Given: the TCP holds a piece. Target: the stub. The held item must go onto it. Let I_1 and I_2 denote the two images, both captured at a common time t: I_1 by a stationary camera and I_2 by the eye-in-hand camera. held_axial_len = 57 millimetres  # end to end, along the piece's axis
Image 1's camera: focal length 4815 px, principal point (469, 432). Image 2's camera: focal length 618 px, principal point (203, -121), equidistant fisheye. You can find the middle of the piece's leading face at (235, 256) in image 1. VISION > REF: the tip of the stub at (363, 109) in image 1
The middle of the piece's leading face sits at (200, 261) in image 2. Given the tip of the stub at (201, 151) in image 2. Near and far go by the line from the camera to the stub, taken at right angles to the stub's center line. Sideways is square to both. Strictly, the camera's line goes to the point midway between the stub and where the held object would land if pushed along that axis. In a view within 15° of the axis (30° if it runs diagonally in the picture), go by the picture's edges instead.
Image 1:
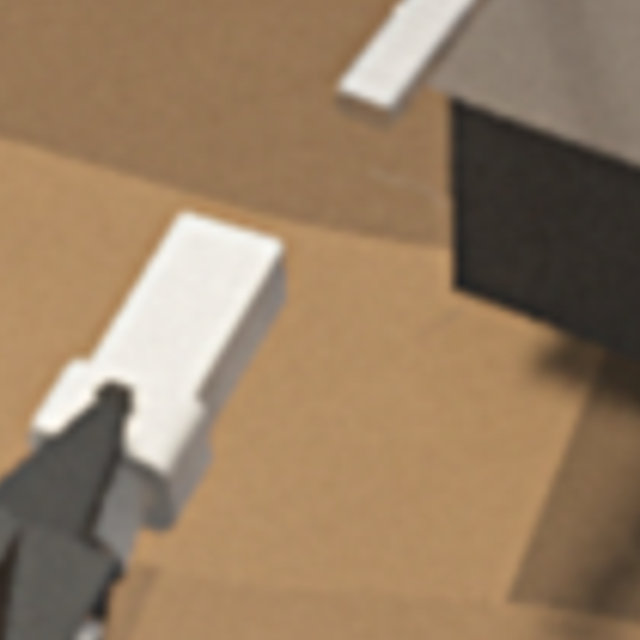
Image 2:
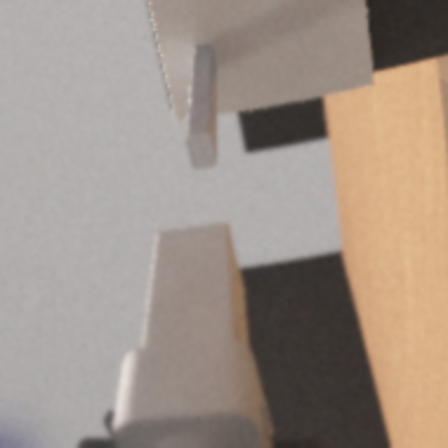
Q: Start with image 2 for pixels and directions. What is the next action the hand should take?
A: Tilt the piece's tail end 5.4° further from the camera, pivoting on its leading end. Move the piece 0.5 mm to the left and 1.5 mm nearer to the camera. Then push it straight on.

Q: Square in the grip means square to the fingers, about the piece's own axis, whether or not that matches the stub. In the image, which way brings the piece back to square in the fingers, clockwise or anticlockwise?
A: clockwise

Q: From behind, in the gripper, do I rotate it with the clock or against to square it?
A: with
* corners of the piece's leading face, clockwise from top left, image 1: (181, 212), (283, 242), (289, 299), (188, 269)
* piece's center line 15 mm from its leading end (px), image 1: (176, 354)
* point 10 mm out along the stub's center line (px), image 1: (319, 167)
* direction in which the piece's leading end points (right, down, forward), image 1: [0.39, -0.72, 0.58]
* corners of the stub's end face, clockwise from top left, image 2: (184, 136), (210, 132), (218, 166), (192, 170)
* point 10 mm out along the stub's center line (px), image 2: (200, 186)
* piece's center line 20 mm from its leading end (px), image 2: (199, 368)
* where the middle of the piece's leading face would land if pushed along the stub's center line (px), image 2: (204, 159)
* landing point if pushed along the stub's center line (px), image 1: (351, 106)

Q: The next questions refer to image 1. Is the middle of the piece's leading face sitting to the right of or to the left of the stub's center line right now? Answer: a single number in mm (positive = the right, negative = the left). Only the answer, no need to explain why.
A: -1.3

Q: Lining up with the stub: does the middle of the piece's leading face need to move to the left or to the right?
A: right
